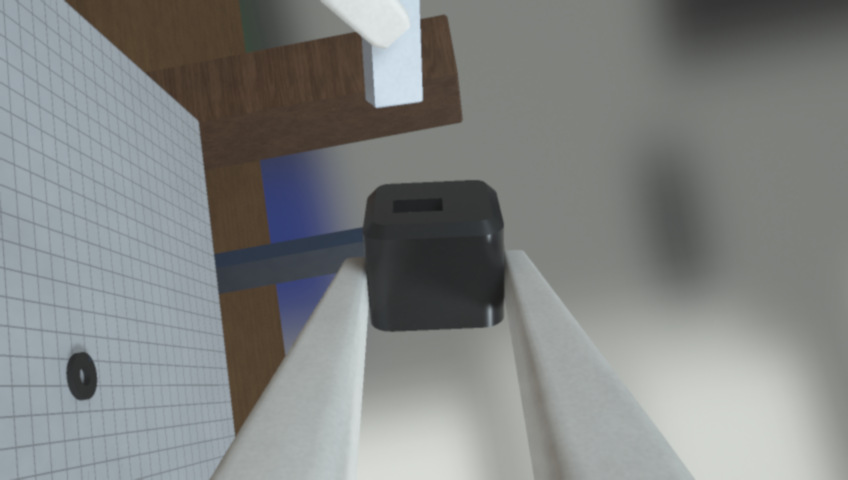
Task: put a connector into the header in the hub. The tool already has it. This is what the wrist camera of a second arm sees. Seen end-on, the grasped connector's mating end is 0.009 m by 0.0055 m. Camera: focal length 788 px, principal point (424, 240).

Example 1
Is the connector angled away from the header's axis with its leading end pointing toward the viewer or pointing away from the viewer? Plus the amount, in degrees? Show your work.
If it were straight, the connector would be seen about 74° from end-on
It's seen about 75° from end-on
Its tail end leans 75 - 74 = 1° away from the viewer, so its leading end points toward the viewer
Answer: Toward, 1°

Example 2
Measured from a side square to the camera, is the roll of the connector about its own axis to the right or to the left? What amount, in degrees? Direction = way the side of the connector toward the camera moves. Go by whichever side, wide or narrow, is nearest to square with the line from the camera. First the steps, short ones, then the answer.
Across its leading end, its midline runs from (370, 105) to (417, 98)
Square to the camera, that would run from (369, 102) to (418, 100)
So it's rolled about 19° to the right
Answer: Right, 19°

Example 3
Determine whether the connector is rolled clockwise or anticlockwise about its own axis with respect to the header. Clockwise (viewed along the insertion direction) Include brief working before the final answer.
Across its leading end, its midline runs from (370, 105) to (417, 98)
Matched to the header, that would run from (369, 102) to (418, 100)
So it's rolled about 21° anticlockwise
Answer: Anticlockwise

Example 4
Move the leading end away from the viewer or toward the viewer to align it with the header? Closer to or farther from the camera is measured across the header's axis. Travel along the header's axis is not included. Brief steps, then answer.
Leading end at (394, 101), header at (417, 205)
Gap along the axis ≈ 21.9 mm
Pushed straight in, it lands at (401, 211)
Its miss has a component of 5.5 px toward the viewer
Scale that way ≈ 2.04 px/mm
Offset = 5.5 / 2.04 = 2.7 mm
Answer: Away
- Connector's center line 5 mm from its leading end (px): (392, 74)
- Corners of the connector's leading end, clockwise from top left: (365, 101), (411, 95), (422, 102), (375, 108)
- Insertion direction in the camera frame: [0.05, 0.90, 0.43]
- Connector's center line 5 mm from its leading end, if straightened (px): (392, 74)
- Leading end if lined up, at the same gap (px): (411, 96)
